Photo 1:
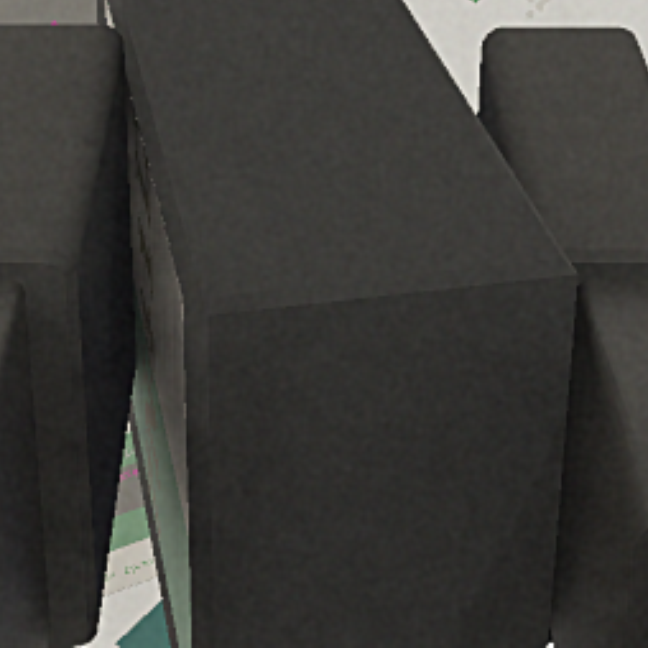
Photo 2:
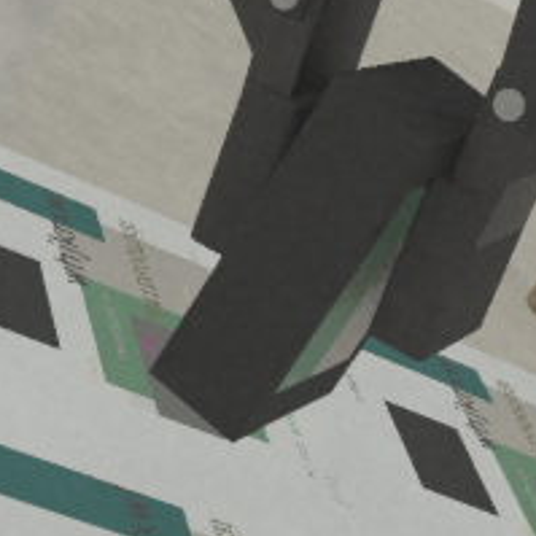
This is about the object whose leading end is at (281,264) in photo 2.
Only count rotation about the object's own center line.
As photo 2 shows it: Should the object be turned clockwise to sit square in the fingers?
no
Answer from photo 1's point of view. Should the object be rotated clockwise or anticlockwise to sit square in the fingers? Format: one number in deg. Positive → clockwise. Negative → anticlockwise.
11
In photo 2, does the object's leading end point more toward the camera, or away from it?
toward
